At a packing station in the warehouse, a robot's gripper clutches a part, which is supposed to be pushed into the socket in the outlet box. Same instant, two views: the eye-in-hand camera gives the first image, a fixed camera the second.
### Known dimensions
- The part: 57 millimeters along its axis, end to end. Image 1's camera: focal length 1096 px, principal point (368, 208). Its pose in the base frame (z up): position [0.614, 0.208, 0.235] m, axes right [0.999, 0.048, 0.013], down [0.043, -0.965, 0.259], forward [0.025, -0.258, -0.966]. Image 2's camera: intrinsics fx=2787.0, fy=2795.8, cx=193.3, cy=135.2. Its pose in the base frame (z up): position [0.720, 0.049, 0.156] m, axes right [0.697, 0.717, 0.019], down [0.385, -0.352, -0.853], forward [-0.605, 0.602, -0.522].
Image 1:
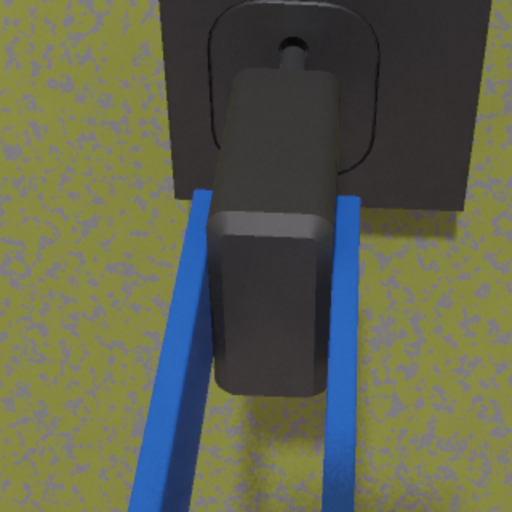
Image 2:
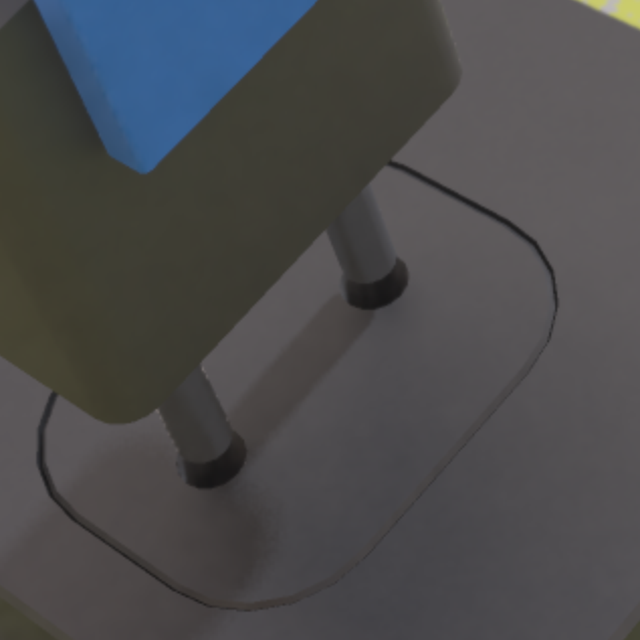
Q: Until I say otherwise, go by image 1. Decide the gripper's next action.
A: It's lined up and straight, so slide it straight in.

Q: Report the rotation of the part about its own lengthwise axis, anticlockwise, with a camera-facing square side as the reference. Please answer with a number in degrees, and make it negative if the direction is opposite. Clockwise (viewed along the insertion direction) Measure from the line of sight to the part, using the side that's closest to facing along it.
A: 5

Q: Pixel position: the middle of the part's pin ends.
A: (293, 99)

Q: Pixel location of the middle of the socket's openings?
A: (293, 93)

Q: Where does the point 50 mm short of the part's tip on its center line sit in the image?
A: (273, 286)

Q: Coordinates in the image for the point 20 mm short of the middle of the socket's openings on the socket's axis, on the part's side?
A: (286, 158)

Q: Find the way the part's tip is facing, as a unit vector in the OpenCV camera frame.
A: [0.01, -0.64, 0.77]

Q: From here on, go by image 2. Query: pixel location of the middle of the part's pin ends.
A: (289, 351)

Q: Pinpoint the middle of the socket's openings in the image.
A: (293, 367)

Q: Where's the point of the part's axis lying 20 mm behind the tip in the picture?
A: (216, 186)

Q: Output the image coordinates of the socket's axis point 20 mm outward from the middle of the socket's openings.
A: (221, 205)

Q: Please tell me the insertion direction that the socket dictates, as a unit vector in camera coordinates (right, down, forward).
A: [0.28, 0.63, 0.72]

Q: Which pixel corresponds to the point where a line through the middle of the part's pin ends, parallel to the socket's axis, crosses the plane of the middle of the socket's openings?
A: (296, 367)

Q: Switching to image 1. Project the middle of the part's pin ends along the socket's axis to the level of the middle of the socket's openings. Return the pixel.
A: (294, 93)
